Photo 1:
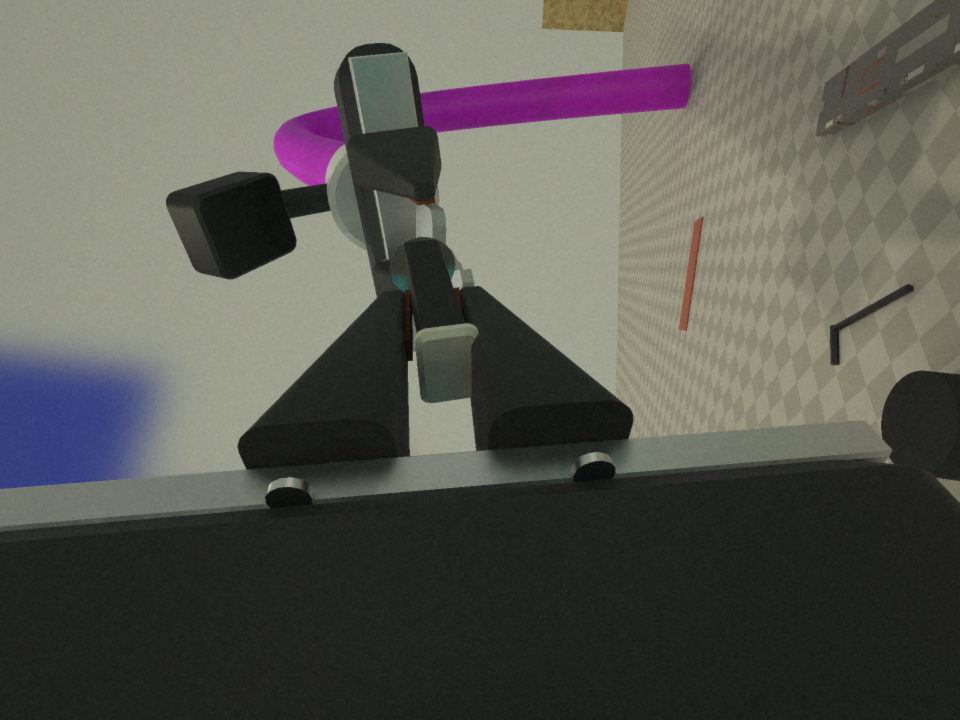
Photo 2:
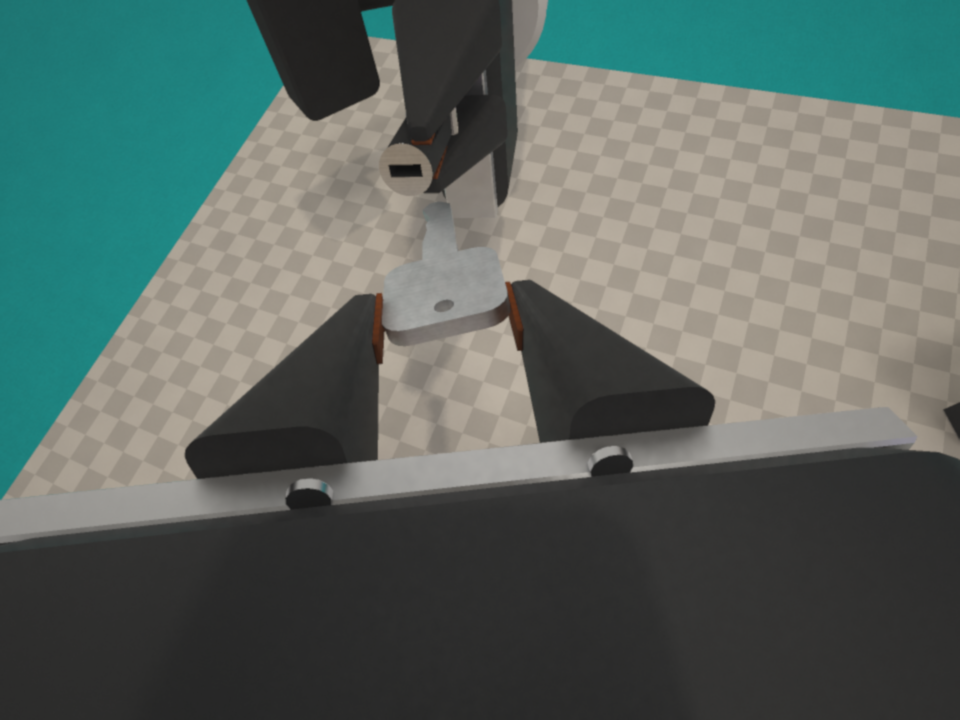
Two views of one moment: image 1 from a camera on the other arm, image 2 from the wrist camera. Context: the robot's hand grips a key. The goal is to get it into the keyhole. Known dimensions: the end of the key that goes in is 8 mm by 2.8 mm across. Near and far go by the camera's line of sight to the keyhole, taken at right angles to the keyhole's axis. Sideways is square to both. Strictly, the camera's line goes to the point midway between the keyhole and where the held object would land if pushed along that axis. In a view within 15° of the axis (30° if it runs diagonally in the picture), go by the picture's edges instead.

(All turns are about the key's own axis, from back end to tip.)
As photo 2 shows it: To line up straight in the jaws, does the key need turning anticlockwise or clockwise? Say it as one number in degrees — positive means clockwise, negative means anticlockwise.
9
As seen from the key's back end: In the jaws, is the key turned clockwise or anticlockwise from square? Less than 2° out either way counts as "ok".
Anticlockwise
